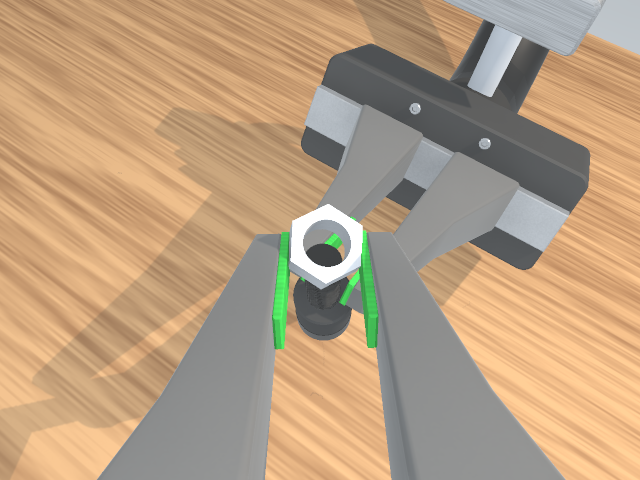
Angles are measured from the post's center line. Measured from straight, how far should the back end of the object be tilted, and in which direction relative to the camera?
6°, away from the camera

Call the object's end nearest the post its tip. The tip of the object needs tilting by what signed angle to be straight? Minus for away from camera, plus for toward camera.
+6°

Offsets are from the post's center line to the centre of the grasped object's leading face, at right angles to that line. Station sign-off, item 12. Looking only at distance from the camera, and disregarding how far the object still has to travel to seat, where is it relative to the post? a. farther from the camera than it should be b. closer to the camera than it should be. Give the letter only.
a

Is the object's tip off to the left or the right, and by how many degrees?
The left, 8°
